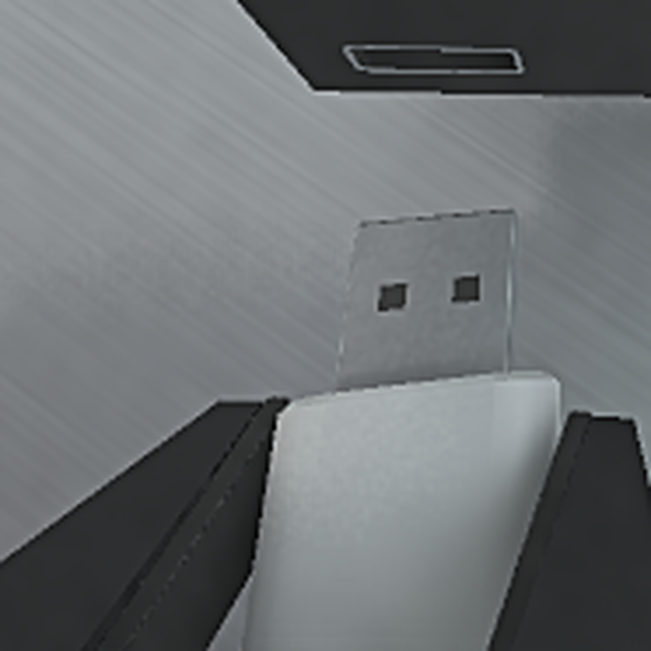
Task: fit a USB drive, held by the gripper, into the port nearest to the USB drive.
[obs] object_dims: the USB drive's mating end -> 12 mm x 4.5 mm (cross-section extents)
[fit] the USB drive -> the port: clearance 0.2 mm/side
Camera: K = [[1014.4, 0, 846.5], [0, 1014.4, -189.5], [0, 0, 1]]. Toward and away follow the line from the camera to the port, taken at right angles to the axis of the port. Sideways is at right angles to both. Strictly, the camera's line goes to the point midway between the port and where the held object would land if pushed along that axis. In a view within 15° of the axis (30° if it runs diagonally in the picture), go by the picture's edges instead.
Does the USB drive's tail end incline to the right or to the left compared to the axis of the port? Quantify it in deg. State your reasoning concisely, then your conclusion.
Leading end at (442, 222)
20 mm back along its center line: (414, 521)
If it were straight, that would be at (389, 524)
The difference has a component of 25.1 px to the right
At about 15.36 px/mm, that's 25.1 / 15.36 = 1.6 mm
Its tail end leans asin(1.6 / 20) = 5° that way, so its leading end points to the left
Final answer: Right, 5°
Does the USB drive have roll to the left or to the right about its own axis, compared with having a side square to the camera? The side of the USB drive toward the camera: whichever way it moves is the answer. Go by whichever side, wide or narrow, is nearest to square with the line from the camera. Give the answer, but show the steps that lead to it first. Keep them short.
Across its leading end, its midline runs from (362, 229) to (519, 214)
Square to the camera, that would run from (360, 226) to (519, 218)
So it's rolled about 11° to the left
Final answer: Left
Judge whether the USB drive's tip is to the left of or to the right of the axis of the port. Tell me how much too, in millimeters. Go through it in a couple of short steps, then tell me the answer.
Leading end at (442, 222), port at (436, 59)
Gap along the axis ≈ 11.2 mm
Pushed straight in, it lands at (465, 85)
Its miss has a component of 34.2 px to the right
Scale that way ≈ 12.61 px/mm
Offset = 34.2 / 12.61 = 2.7 mm
Final answer: Right, 2.7 mm
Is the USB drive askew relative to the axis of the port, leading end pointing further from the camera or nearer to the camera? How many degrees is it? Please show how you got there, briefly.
If it were straight, the USB drive would be seen about 79° from end-on
It's seen about 76° from end-on
Its tail end leans 79 - 76 = 3° nearer to the camera, so its leading end points further from the camera
Final answer: Further, 3°
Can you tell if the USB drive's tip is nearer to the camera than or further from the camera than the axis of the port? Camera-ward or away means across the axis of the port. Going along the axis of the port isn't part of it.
Further
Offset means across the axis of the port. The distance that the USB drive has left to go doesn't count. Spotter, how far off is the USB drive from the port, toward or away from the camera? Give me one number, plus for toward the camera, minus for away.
-6.1 mm
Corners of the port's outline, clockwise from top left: (347, 47), (512, 50), (518, 71), (362, 68)
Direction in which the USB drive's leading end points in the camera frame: [-0.13, -0.82, 0.56]
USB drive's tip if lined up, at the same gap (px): (408, 203)
